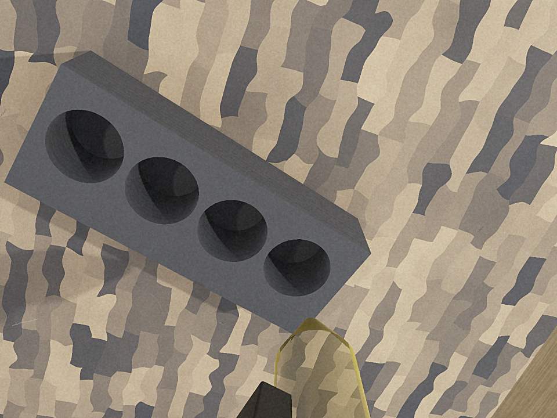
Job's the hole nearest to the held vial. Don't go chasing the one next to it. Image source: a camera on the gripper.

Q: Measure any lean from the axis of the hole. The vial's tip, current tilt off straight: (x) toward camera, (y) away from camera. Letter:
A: y

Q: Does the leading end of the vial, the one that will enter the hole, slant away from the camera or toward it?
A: away

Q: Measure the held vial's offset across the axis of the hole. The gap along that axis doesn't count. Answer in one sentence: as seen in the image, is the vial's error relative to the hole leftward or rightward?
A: Its error is rightward.

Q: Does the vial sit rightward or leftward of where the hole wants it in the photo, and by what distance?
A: Rightward, 2.7 mm

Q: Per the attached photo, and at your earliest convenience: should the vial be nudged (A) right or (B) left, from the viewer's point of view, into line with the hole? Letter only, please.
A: B
